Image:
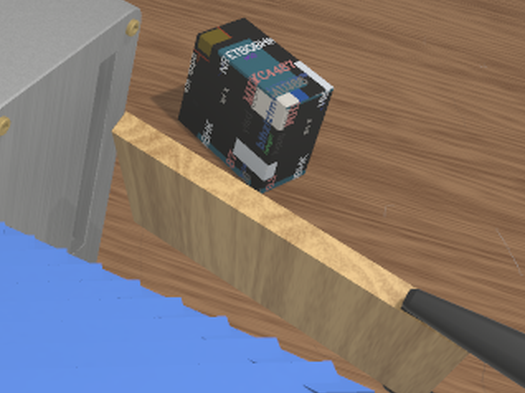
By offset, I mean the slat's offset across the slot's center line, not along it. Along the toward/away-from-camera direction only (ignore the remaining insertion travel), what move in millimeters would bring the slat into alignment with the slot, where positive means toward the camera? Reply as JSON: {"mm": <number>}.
{"mm": 2.7}

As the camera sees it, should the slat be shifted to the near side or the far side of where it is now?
the near side

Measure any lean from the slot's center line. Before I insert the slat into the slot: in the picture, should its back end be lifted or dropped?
Lifted

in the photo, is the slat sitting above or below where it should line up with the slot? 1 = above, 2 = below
1

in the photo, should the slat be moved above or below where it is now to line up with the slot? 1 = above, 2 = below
2

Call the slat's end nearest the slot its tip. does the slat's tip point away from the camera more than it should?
no
